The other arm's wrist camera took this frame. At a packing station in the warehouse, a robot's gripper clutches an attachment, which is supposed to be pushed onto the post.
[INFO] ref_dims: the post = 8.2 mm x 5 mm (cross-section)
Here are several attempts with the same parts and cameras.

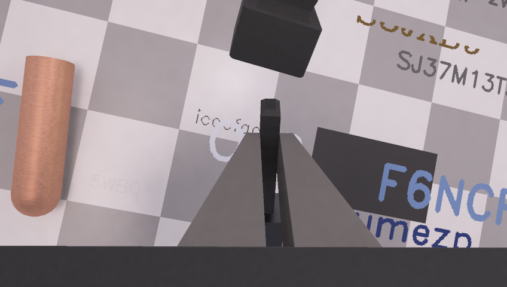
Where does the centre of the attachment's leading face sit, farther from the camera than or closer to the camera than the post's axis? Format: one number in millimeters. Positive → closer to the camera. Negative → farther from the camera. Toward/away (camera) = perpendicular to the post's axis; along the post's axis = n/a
-0.8
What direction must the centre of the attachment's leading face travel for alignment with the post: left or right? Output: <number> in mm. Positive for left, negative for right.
-1.7
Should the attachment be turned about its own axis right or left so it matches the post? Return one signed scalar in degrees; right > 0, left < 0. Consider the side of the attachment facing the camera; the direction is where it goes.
0.0
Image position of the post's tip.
[270, 104]
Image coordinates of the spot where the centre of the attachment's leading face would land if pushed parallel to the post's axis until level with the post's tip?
[264, 102]

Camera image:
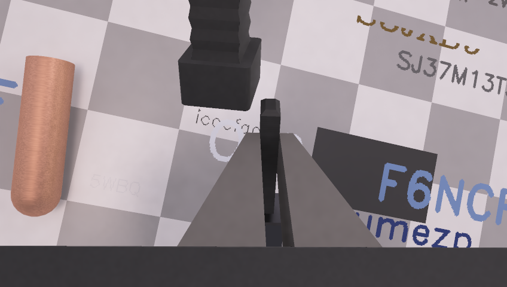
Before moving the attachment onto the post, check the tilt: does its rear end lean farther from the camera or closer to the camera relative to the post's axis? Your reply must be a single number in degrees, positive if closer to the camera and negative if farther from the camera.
0.0
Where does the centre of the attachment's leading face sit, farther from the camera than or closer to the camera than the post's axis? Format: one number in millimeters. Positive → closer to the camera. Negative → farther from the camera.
-4.7
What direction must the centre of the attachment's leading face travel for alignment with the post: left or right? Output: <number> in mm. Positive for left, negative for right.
-12.2
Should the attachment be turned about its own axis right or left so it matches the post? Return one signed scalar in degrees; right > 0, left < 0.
7.2
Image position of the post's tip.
[270, 104]
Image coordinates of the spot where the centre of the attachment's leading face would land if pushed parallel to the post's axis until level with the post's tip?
[223, 94]

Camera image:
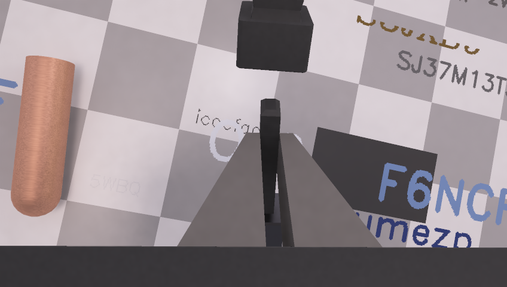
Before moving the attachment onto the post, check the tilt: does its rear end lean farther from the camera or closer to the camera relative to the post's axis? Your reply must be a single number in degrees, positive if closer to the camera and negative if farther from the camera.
-2.7
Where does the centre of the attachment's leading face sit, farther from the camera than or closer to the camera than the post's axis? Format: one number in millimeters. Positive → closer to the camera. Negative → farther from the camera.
-8.0
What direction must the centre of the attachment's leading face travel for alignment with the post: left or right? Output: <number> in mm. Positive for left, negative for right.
-0.6
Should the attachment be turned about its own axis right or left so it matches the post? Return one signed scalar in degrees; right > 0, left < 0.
0.0
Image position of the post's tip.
[270, 104]
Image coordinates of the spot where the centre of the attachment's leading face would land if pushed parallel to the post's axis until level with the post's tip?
[269, 89]

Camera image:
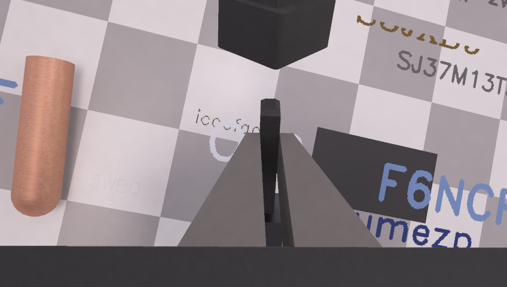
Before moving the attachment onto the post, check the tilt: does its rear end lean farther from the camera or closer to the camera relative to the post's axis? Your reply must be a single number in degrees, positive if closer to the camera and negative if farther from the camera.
0.0
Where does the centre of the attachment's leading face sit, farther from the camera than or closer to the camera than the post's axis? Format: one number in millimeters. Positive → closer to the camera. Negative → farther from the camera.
2.9
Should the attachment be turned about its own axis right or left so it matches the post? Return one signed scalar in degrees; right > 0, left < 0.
39.1
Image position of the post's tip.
[270, 104]
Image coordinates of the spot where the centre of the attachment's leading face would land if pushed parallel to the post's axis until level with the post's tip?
[270, 109]

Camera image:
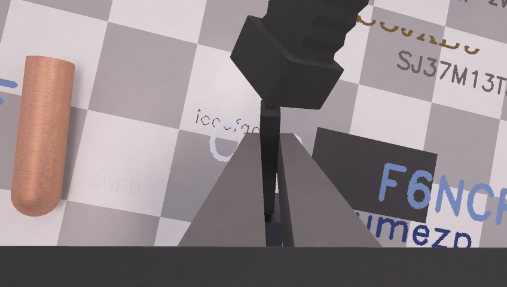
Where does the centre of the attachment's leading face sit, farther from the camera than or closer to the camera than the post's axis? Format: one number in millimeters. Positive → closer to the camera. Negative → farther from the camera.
1.5
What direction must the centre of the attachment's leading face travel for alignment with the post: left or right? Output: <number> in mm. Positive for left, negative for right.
0.6
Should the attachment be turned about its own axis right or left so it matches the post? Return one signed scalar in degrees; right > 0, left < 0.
-30.8
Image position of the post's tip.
[270, 104]
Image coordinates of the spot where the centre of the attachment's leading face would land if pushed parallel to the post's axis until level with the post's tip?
[272, 107]

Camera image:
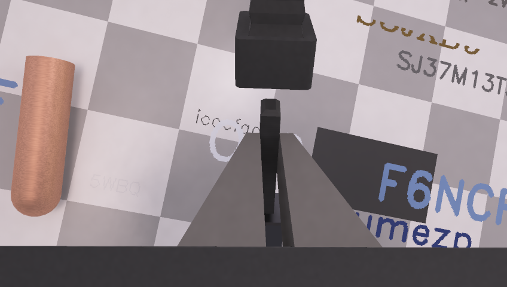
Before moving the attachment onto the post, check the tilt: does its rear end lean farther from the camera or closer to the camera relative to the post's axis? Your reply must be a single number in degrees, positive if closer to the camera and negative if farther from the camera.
0.0
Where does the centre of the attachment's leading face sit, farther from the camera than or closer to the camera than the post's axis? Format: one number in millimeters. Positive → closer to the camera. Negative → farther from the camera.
0.0
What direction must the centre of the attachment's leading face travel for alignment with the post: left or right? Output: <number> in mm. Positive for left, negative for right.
0.0
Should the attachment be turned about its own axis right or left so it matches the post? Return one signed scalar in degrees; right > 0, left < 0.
0.0
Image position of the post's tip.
[270, 104]
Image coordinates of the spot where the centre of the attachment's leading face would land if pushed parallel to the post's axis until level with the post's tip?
[270, 104]

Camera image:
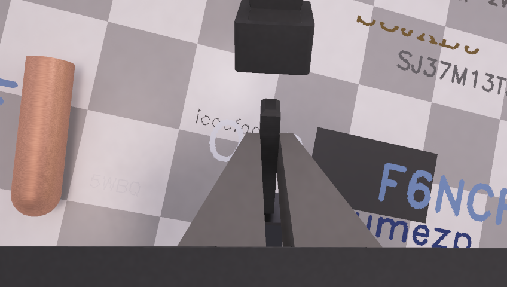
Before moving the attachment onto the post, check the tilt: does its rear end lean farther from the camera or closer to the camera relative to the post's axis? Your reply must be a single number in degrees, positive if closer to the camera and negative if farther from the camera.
0.0
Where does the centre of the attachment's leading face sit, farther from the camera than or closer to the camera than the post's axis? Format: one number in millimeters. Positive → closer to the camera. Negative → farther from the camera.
-3.3
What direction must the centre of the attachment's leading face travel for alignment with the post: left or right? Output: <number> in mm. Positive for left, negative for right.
-0.1
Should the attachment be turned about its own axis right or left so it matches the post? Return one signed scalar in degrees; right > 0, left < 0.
2.3
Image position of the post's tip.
[270, 104]
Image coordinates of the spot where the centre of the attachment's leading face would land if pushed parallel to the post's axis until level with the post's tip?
[270, 97]

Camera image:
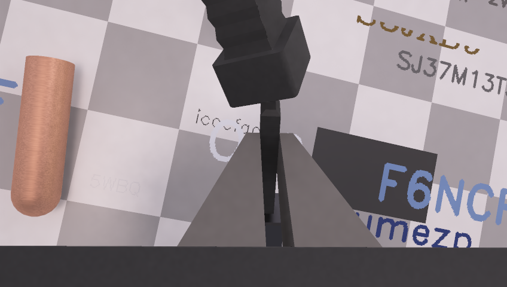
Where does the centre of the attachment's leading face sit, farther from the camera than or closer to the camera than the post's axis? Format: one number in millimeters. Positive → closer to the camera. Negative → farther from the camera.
0.0
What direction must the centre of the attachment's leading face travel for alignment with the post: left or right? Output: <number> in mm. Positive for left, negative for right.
0.0
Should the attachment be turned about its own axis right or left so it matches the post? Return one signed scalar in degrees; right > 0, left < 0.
14.6
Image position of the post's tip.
[270, 104]
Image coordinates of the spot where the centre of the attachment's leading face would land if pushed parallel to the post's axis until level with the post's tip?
[270, 103]
